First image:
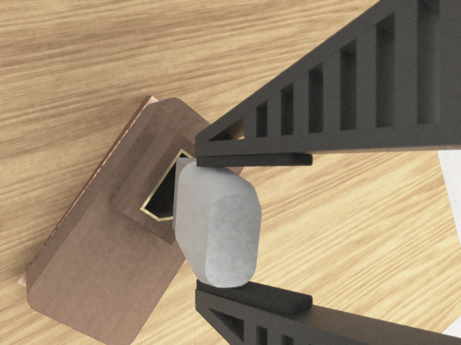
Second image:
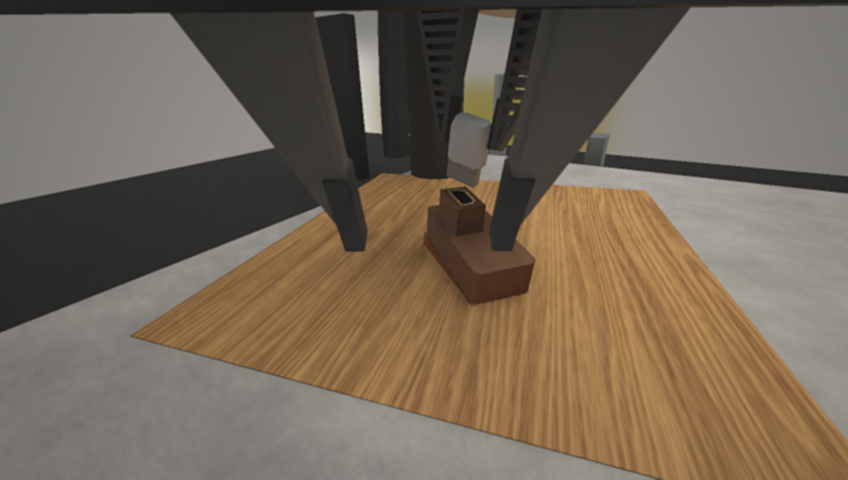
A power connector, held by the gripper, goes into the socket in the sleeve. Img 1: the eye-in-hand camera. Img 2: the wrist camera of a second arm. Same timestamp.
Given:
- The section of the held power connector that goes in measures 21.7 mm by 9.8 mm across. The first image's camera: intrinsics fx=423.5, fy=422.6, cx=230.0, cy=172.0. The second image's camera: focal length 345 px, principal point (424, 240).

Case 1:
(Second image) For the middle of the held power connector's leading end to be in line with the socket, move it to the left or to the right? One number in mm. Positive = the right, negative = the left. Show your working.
Leading end at (463, 179), socket at (462, 196)
Gap along the axis ≈ 13.1 mm
Pushed straight in, it lands at (462, 196)
Its miss has a component of 0.0 px to the left
Scale that way ≈ 1.44 px/mm
Offset = 0.0 / 1.44 = 0.0 mm
So: 0.0
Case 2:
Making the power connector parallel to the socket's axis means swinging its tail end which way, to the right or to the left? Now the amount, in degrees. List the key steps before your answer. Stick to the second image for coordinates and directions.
Leading end at (463, 179)
30 mm back along its center line: (470, 138)
If it were straight, that would be at (467, 134)
The difference has a component of 2.7 px to the right
At about 1.61 px/mm, that's 2.7 / 1.61 = 1.7 mm
Its tail end leans asin(1.7 / 30) = 3° that way, so its leading end points to the left
So: left, 3°
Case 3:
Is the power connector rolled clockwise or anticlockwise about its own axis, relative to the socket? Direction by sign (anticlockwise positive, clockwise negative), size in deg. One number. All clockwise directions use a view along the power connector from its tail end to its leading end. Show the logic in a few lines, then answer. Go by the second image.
Across its leading end, its midline runs from (450, 173) to (477, 185)
Matched to the socket, that would run from (457, 170) to (470, 188)
So it's rolled about 34° anticlockwise
So: 34
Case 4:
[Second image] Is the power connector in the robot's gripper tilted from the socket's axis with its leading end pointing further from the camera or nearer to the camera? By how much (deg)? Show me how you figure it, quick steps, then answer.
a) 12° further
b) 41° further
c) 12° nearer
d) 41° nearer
Leading end at (463, 179)
30 mm back along its center line: (470, 138)
If it were straight, that would be at (467, 134)
The difference has a component of 2.8 px nearer to the camera
At about 0.46 px/mm, that's 2.8 / 0.46 = 6.1 mm
Its tail end leans asin(6.1 / 30) = 12° that way, so its leading end points further from the camera
So: a
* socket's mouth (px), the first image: (175, 188)
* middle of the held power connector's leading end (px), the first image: (190, 192)
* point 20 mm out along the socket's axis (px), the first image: (198, 195)
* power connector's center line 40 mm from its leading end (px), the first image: (230, 238)
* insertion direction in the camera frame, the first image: [-0.45, -0.06, 0.89]
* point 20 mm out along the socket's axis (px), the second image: (464, 169)
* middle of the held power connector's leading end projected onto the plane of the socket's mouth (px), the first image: (175, 188)
